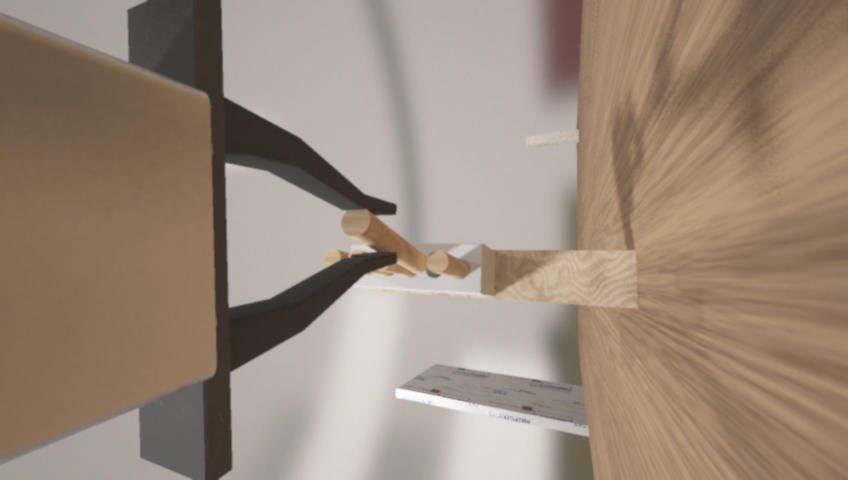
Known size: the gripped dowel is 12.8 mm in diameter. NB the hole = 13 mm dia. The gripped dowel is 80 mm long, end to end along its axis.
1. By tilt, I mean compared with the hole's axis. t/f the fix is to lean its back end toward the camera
false
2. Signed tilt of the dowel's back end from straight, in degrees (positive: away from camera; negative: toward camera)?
-4°
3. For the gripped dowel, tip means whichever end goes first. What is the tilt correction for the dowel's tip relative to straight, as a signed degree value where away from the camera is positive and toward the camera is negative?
-4°
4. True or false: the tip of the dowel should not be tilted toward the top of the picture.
False
